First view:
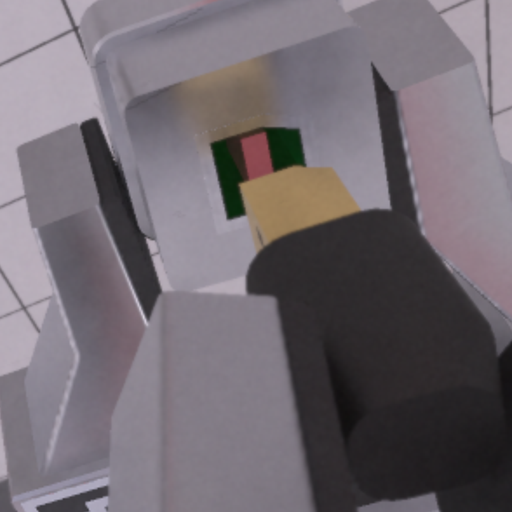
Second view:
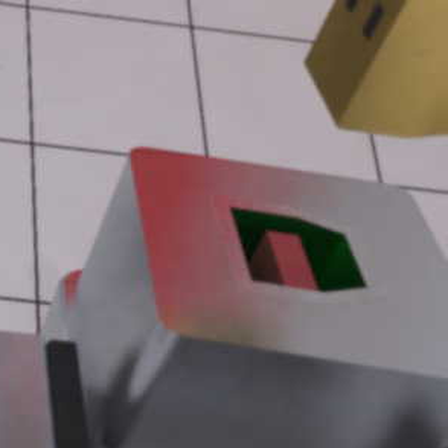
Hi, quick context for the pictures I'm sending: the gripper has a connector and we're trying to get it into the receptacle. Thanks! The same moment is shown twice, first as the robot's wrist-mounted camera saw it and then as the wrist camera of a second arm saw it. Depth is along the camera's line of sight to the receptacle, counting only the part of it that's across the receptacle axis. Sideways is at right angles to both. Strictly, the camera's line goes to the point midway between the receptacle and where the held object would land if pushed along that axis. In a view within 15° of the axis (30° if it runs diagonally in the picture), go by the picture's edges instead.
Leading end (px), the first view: [292, 208]
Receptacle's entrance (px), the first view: [261, 169]
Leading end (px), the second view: [376, 105]
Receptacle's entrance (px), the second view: [297, 251]
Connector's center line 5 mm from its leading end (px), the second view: [421, 28]
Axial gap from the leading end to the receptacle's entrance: 11 mm
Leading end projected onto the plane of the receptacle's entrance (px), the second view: [298, 240]
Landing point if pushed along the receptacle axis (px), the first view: [262, 156]

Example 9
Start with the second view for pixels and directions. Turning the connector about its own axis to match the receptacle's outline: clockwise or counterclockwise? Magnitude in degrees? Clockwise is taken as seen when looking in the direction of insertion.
1 deg clockwise

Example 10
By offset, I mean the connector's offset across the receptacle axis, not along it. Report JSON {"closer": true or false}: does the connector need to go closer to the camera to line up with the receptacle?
{"closer": true}

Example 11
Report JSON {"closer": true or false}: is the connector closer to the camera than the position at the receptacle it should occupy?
{"closer": false}

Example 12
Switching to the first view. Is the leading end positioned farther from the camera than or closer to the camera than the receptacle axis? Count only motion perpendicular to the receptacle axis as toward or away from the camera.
Closer

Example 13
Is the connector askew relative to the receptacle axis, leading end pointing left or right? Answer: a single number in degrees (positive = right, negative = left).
0
